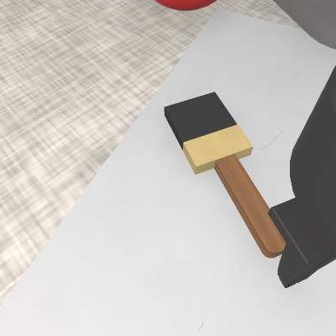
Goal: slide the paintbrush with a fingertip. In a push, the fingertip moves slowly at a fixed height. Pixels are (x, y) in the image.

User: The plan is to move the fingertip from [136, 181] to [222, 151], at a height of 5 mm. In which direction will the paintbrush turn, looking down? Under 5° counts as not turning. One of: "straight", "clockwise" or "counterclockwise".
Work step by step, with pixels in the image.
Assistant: In the image, it goes mostly right.
The center of mass is at [219, 152].
The push's line passes through the center of mass.
Pushing right, through the center of mass, slides it with almost no turn.
Answer: straight
